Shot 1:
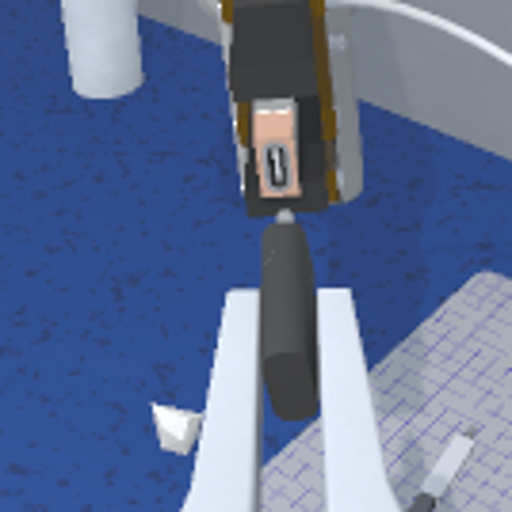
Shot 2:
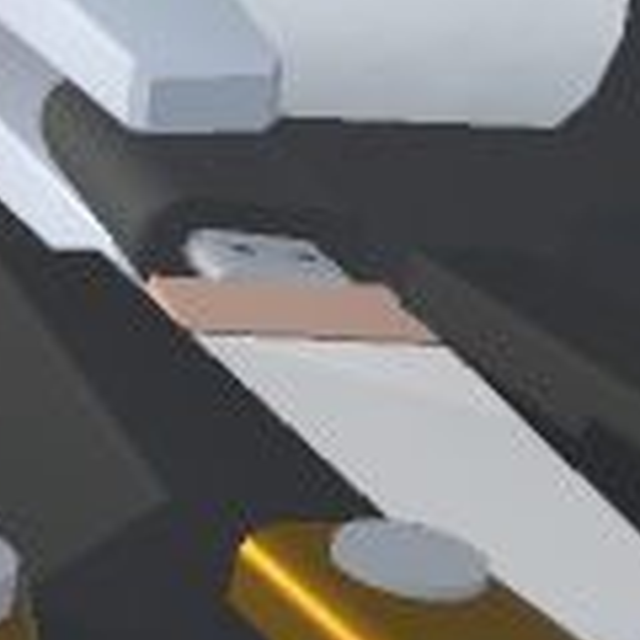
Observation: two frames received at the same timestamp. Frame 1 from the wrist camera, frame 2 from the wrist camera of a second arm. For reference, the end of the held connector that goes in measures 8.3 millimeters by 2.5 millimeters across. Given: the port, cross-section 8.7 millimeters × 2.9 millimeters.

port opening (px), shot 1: x=277, y=167
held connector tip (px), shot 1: x=288, y=229
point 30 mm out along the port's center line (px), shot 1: x=279, y=280
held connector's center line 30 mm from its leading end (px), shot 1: x=290, y=351
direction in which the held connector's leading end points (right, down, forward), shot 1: [-0.01, -0.59, 0.81]
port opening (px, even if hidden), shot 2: x=255, y=336
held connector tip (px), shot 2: x=286, y=291
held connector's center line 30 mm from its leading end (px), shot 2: x=152, y=147
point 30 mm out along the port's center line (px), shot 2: x=130, y=177
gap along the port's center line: 11.2 mm
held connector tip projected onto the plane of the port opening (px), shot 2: x=348, y=361
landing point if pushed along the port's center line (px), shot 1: x=287, y=190
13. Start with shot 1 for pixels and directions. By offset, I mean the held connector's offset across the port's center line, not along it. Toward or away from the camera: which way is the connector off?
Away from the camera
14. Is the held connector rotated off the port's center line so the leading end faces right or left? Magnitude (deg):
right, 0.8 degrees
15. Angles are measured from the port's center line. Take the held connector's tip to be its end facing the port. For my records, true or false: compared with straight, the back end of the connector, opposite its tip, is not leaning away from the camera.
True
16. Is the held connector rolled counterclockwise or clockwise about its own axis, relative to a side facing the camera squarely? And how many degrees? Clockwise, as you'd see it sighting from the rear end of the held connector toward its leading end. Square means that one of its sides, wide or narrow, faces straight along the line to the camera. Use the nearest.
counterclockwise, 10.5 degrees
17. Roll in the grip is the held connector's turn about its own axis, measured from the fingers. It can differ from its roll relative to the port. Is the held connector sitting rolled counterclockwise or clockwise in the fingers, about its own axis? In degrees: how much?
counterclockwise, 9.2 degrees
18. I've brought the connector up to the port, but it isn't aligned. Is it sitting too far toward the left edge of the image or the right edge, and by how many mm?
The right edge, 1.7 mm
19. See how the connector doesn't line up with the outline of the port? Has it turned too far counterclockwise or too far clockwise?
counterclockwise
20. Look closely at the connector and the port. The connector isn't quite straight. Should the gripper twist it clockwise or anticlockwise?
clockwise
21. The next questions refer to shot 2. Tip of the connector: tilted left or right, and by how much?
Right by 1.7°
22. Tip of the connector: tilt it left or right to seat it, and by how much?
Left by 1.7°
